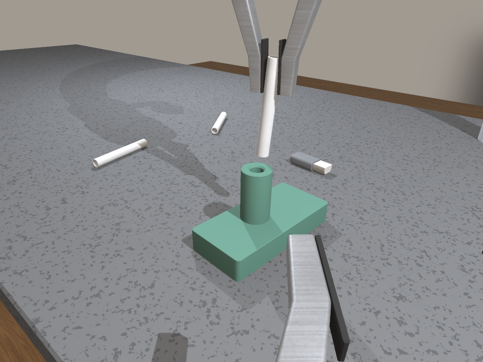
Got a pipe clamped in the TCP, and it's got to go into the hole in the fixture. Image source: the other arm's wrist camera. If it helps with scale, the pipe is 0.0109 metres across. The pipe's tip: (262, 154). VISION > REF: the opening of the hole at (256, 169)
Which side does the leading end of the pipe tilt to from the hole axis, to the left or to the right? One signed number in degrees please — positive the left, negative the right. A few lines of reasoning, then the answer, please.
Leading end at (262, 154)
50 mm back along its center line: (269, 97)
If it were straight, that would be at (265, 97)
The difference has a component of 4.6 px to the right
At about 1.26 px/mm, that's 4.6 / 1.26 = 3.7 mm
Its top leans asin(3.7 / 50) = 4° that way, so its leading end points to the left
Answer: 4
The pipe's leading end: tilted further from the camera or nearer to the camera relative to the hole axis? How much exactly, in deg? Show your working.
If it were straight, the pipe would be seen about 66° from end-on
It's seen about 65° from end-on
Its top leans 66 - 65 = 1° nearer to the camera, so its leading end points further from the camera
Answer: Further, 1°
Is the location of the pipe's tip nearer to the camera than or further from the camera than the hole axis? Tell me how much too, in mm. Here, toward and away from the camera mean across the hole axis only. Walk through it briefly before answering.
Leading end at (262, 154), hole at (256, 169)
Gap along the axis ≈ 0.6 mm
Pushed straight in, it lands at (262, 155)
Its miss has a component of 14.0 px further from the camera
Scale that way ≈ 0.51 px/mm
Offset = 14.0 / 0.51 = 27.5 mm
Answer: Further, 27.5 mm
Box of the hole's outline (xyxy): [249, 165, 263, 172]
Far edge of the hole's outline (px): (257, 165)
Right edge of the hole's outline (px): (263, 169)
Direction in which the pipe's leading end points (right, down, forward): [-0.09, 0.87, 0.49]
